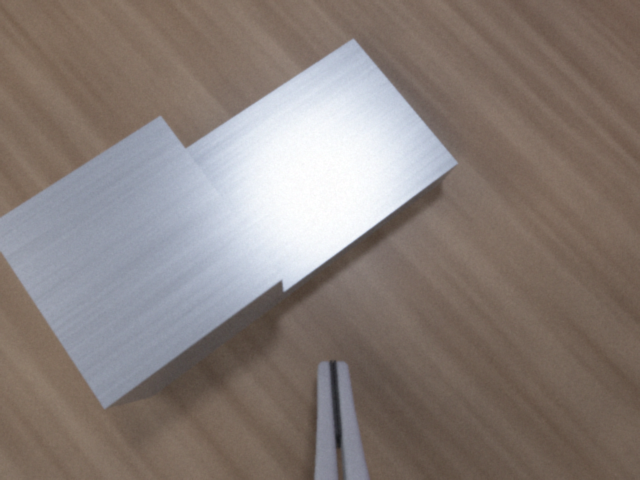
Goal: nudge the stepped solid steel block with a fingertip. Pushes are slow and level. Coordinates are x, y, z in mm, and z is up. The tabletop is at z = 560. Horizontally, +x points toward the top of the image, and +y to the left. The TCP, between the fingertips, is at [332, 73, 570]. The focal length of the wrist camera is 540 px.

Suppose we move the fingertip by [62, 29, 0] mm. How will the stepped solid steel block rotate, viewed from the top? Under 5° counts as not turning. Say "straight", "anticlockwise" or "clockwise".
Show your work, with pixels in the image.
The push goes from [332, 367] to [222, 129].
In the image, it goes mostly up.
The center of mass is at [218, 229]. Projected to the push's height, it's at [220, 233].
The push's line passes right of the center of mass.
Pushing up, right of the center of mass, turns it counterclockwise.
Answer: anticlockwise

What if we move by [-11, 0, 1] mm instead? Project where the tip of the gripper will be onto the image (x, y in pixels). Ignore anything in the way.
[332, 412]

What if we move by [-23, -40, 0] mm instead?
[501, 467]
